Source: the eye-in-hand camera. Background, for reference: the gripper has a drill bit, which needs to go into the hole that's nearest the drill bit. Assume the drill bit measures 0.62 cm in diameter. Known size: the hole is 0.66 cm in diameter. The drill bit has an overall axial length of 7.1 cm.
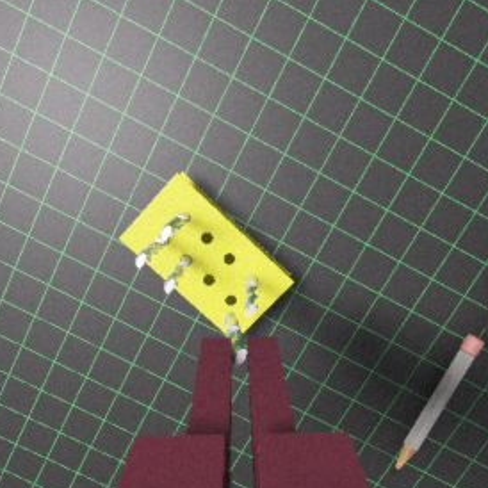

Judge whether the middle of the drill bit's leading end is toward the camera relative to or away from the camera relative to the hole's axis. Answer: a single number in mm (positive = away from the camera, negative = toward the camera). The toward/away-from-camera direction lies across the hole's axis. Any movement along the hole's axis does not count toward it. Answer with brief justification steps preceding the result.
Leading end at (230, 318), hole at (230, 300)
Gap along the axis ≈ 33.5 mm
Pushed straight in, it lands at (232, 297)
Its miss has a component of 2.9 px toward the camera
Scale that way ≈ 1.83 px/mm
Offset = 2.9 / 1.83 = 1.6 mm
Answer: -1.6
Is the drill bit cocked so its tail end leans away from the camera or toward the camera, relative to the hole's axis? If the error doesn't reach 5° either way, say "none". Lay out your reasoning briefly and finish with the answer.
If it were straight, the drill bit would be seen about 18° from end-on
It's seen about 10° from end-on
Its tail end leans 18 - 10 = 8° toward the camera, so its leading end points away from the camera
Answer: toward
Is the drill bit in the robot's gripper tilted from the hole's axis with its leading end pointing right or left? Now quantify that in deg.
left, 4°
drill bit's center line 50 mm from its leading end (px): (236, 342)
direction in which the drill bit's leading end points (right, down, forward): [-0.06, -0.10, 0.99]
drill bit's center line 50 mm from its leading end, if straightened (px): (224, 361)
